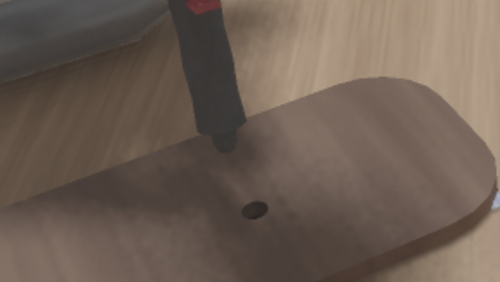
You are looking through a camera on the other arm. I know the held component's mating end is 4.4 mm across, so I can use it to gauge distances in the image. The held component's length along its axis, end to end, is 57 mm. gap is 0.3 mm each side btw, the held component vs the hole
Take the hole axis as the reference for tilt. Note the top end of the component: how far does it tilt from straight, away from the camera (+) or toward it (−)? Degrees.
16.3°

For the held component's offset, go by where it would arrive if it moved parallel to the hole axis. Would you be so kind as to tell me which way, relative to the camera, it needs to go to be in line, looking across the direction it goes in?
Away from the camera

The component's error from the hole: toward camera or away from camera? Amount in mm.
Toward camera, 5 mm.

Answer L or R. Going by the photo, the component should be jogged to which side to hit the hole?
R
